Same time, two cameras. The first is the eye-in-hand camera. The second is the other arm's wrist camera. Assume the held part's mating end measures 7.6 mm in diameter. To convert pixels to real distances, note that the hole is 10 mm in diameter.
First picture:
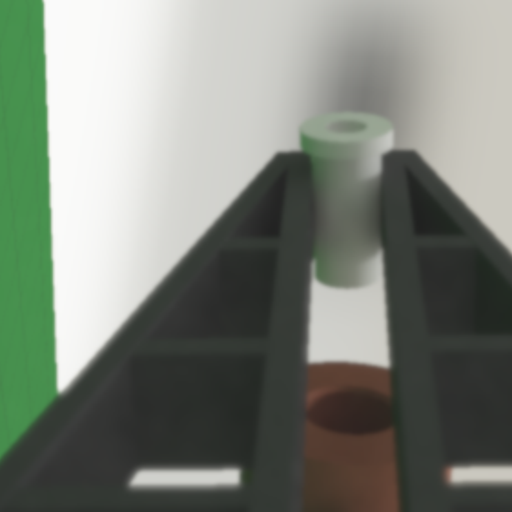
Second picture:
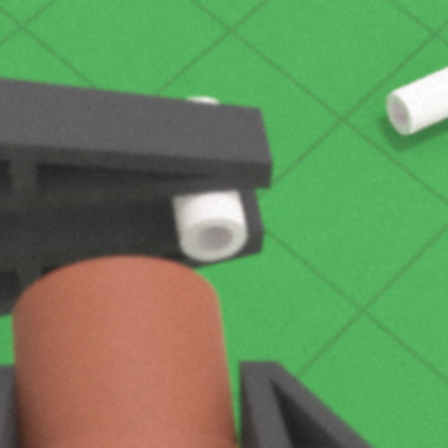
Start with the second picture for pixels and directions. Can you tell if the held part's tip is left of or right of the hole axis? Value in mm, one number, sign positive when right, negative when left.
12

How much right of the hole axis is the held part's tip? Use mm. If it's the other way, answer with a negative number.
12

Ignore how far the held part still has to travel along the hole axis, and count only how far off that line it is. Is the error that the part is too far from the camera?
Yes

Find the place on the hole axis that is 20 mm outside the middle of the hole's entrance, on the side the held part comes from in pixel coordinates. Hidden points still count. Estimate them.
(102,172)

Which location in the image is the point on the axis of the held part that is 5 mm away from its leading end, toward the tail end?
(207,206)

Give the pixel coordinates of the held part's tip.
(213,238)

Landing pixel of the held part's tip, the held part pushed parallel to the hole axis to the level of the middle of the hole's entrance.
(224,314)

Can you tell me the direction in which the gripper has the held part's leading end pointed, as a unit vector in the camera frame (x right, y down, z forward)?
[0.11, 0.81, -0.58]

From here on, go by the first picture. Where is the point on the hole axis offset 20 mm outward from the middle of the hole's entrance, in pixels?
(366,235)

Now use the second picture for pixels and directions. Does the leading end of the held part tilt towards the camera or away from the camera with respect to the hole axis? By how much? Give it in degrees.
Towards, 4.9 degrees

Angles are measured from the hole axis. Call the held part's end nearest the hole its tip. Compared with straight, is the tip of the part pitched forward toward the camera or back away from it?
The tip is pitched forward toward the camera.

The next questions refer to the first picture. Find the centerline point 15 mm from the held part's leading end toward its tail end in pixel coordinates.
(346,150)

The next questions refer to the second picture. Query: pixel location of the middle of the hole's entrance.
(115,316)

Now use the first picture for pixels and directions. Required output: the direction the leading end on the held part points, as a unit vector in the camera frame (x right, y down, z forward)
[0.01, 0.95, 0.32]

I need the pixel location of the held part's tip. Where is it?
(347,275)

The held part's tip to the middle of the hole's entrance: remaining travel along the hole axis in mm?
10 mm

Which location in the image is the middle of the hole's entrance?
(350,409)

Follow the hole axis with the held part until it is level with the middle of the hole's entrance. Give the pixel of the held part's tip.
(340,358)

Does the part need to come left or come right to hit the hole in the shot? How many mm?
Right, 2 mm

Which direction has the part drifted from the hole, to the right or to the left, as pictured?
It has drifted to the left.
